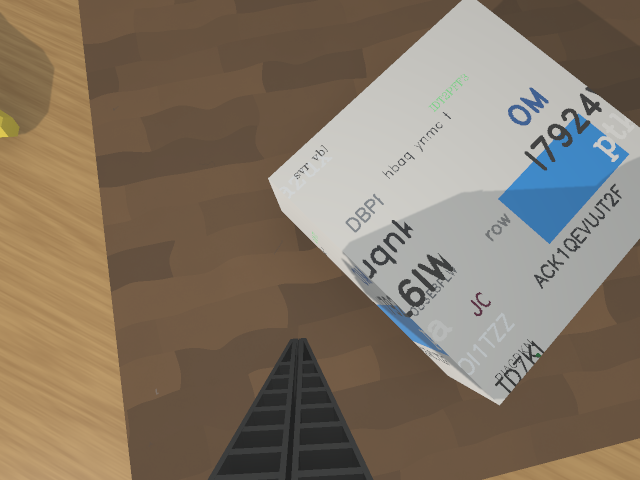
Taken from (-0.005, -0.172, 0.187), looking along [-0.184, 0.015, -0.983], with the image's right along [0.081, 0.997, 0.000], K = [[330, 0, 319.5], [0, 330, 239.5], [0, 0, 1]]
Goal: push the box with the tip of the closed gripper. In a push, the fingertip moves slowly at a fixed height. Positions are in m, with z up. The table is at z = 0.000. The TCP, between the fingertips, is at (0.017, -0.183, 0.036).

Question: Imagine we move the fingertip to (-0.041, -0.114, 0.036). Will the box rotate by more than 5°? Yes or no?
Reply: No

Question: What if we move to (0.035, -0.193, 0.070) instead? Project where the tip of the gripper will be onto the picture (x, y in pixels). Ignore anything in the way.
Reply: (265, 430)

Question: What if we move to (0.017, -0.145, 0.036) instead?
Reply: (386, 346)

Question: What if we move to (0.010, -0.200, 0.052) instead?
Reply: (252, 347)

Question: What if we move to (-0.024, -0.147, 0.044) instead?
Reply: (374, 253)

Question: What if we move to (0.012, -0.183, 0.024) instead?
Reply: (300, 339)

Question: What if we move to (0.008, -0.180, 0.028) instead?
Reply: (305, 331)
